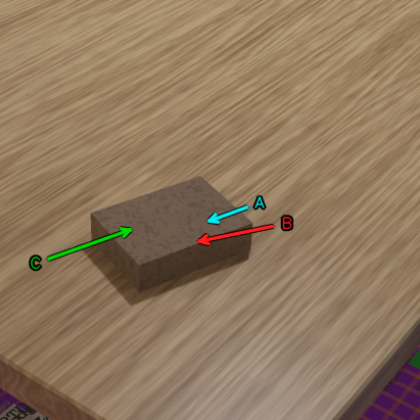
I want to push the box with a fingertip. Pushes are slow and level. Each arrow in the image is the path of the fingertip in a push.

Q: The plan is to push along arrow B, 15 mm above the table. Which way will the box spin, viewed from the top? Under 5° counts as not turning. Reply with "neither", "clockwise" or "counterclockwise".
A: clockwise
